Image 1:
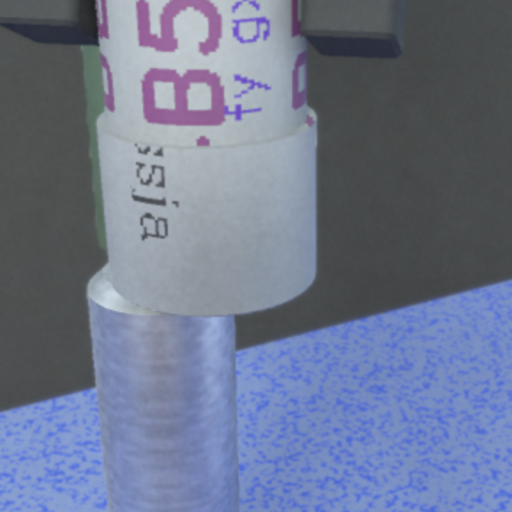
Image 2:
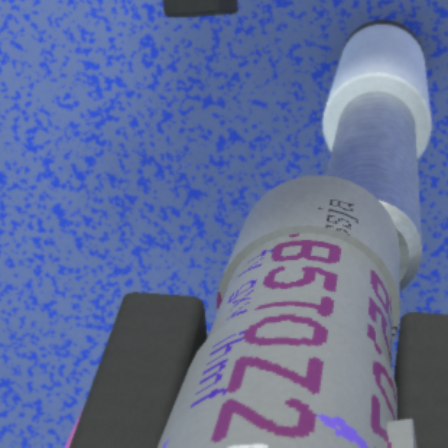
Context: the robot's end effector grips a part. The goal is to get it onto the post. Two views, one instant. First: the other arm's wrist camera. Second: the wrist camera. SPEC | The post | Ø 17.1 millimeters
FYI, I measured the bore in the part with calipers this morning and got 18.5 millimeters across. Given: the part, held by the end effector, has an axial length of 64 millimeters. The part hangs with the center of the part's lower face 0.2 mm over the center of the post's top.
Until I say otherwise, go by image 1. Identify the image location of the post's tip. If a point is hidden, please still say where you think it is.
[159, 268]
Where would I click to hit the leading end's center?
[213, 274]
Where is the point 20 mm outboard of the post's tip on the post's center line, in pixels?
[149, 99]
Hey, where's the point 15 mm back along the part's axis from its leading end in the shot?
[208, 147]
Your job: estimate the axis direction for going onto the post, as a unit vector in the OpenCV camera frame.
[0.00, 0.89, 0.45]
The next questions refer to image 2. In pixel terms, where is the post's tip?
[365, 257]
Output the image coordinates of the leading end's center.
[320, 249]
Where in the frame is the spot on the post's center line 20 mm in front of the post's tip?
[358, 324]
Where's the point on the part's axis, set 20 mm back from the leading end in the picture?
[307, 316]
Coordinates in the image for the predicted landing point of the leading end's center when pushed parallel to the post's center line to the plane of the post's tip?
[320, 248]
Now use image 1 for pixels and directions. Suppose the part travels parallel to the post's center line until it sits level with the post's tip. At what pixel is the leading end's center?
[214, 276]
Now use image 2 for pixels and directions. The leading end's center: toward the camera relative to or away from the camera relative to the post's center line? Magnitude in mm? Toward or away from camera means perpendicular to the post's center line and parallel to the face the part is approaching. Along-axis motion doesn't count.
0.4 mm toward
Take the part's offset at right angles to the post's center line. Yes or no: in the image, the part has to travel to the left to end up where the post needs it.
No
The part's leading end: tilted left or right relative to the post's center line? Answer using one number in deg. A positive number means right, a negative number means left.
0
